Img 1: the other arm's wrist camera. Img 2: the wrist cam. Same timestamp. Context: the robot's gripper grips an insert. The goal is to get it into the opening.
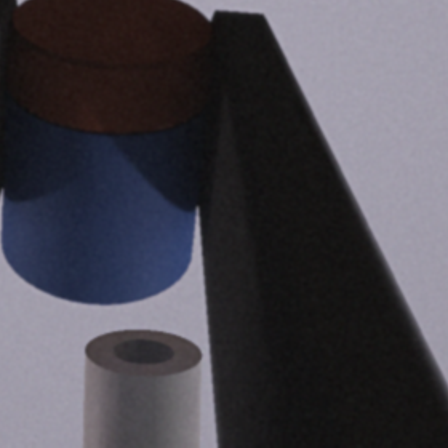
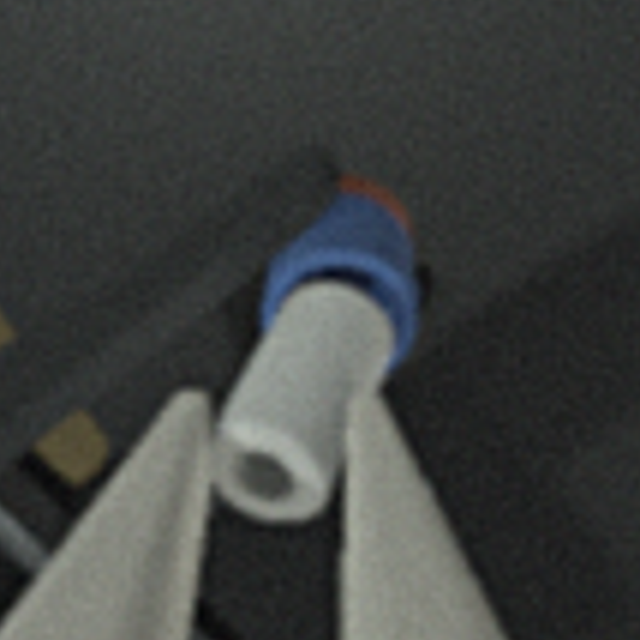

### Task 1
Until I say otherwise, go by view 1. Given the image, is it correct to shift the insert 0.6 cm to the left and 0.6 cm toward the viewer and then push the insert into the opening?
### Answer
Not yet. Swing the insert's back end 3° to the left and 19° away from the viewer, pivoting on its leading end. Then make that move, and guide it straight in.
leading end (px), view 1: (143, 351)
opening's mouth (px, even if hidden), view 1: (96, 243)
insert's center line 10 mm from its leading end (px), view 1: (141, 433)
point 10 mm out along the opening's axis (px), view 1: (91, 318)
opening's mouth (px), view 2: (339, 320)
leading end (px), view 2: (336, 331)
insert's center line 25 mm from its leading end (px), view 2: (266, 469)
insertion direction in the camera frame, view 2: [-0.02, -0.29, 0.96]
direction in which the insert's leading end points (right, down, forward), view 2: [0.27, -0.44, 0.86]
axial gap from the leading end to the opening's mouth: 1.9 cm
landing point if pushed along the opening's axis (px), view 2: (339, 263)
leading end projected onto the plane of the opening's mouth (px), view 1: (155, 219)
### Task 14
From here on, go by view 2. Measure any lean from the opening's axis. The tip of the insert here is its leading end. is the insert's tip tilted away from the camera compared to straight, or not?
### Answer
no
